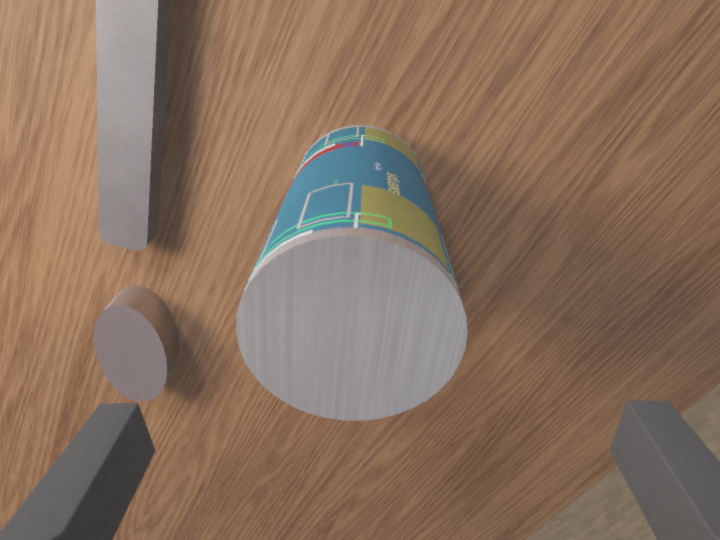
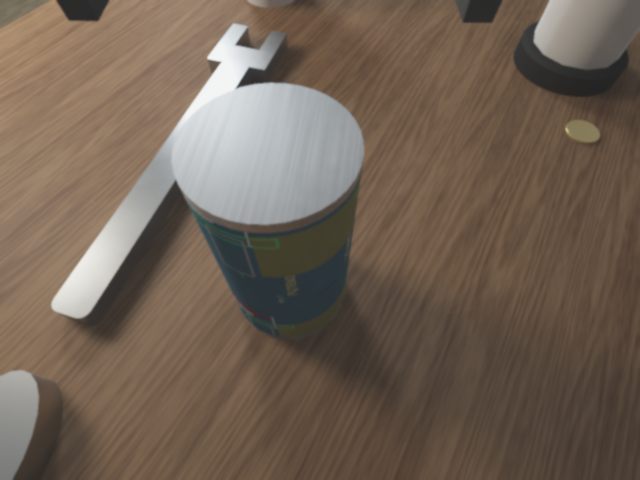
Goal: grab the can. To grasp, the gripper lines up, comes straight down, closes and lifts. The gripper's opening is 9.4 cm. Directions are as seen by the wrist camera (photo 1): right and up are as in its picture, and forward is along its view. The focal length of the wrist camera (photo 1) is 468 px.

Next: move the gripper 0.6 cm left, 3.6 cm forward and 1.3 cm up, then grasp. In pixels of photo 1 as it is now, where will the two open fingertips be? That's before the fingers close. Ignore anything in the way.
[182, 337] and [522, 333]

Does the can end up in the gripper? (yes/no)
no

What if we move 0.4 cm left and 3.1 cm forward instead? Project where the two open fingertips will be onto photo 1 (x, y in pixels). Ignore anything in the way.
[186, 389] and [539, 387]

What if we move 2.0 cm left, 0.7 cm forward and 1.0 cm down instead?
[72, 465] and [507, 464]

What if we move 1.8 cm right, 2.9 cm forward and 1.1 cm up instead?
[265, 348] and [626, 344]
